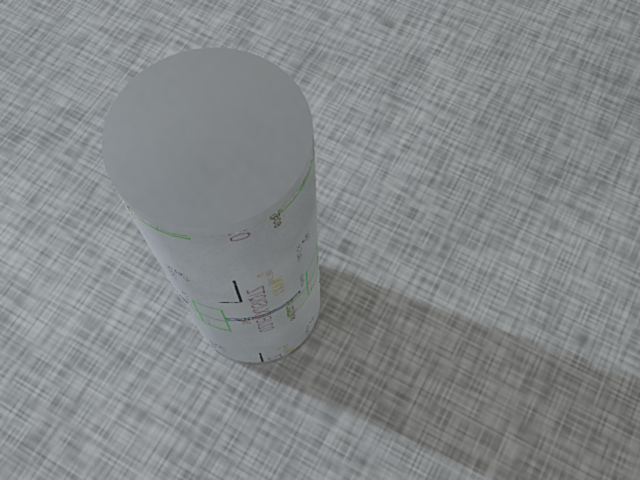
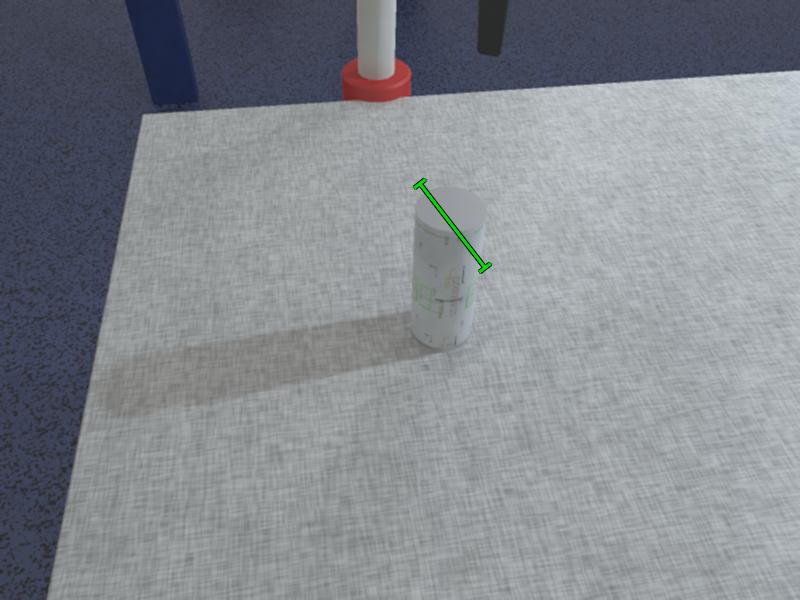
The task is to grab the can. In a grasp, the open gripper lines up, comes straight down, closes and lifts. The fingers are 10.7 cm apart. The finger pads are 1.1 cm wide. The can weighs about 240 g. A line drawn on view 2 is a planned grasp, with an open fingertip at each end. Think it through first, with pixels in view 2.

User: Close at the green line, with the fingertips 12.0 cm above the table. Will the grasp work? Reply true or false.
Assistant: Open fingertips: [419, 183] and [485, 267]
Way in: clear.
The fingers overlap it by 1.4 cm from their tips.
Width at the pads: 5.2 cm
Once gripped, the pads press on it head-on.
Weight: about 240 g
Center of mass: [445, 273], 0.2 cm horizontally from the middle of where it's gripped
The pads can hold that.
Answer: true
